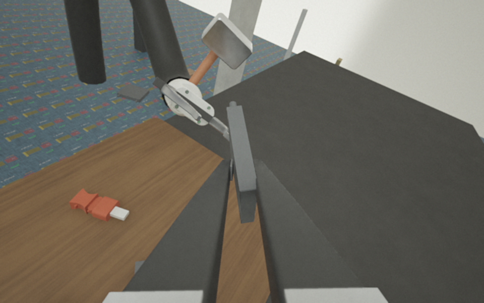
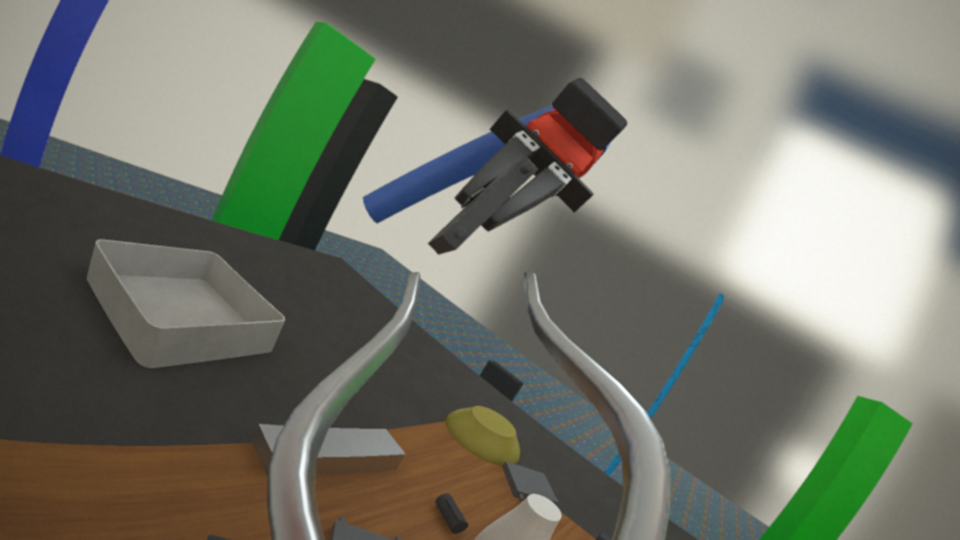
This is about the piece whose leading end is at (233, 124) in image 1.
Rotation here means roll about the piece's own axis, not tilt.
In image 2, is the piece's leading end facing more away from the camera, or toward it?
toward

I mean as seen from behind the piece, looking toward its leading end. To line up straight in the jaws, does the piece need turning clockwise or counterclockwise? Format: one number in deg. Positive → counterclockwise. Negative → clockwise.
0
